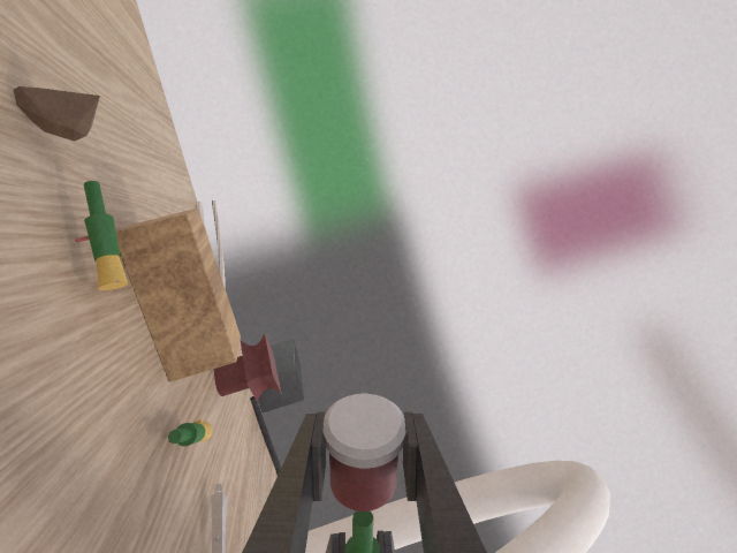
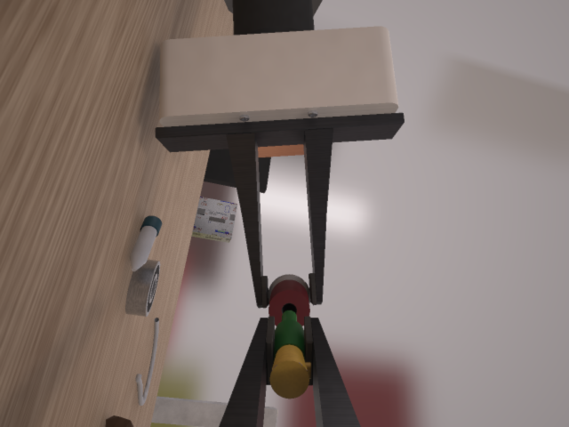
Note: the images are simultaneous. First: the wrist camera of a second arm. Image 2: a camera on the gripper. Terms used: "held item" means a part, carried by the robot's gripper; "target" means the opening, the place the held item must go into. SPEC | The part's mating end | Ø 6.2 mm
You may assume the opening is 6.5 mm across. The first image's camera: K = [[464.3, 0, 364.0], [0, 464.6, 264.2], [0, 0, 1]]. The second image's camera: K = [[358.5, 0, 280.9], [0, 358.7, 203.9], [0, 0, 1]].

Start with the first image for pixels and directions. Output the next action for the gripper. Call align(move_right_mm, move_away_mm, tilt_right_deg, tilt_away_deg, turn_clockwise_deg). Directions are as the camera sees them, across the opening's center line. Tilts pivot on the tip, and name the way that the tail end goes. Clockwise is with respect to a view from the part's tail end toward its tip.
align(-0.1, 2.1, 0, 0, 0)
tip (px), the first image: (363, 517)
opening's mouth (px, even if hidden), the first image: (363, 480)
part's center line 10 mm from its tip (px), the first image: (362, 537)
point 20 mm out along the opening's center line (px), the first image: (362, 522)
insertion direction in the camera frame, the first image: [0.01, -0.88, -0.48]
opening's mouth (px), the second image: (289, 310)
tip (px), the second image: (289, 317)
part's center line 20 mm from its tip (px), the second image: (289, 338)
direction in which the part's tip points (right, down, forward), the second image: [0.02, -0.06, 1.00]
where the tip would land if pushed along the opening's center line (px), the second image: (289, 306)
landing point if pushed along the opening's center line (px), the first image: (363, 486)

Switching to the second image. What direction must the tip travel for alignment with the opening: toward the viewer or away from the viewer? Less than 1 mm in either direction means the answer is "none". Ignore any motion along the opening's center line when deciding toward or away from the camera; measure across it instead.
away

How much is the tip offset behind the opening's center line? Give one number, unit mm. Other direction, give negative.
-2.1
